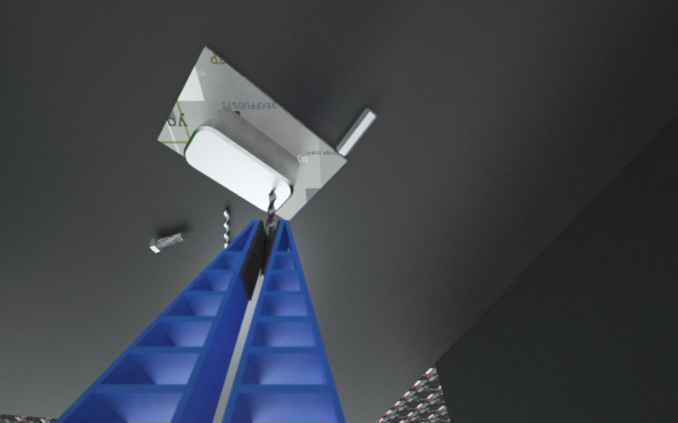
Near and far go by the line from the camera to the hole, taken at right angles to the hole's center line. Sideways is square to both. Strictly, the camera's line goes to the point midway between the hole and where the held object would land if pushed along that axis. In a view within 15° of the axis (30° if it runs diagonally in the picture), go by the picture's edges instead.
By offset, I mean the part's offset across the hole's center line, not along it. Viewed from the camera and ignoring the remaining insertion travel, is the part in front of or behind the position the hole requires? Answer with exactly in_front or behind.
in_front

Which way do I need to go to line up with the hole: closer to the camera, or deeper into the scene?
Deeper into the scene.

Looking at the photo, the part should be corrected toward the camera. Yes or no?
No

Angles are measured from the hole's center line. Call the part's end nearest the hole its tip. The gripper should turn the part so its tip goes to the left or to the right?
So the tip goes to the right.

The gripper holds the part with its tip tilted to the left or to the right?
The tip is tilted to the left.
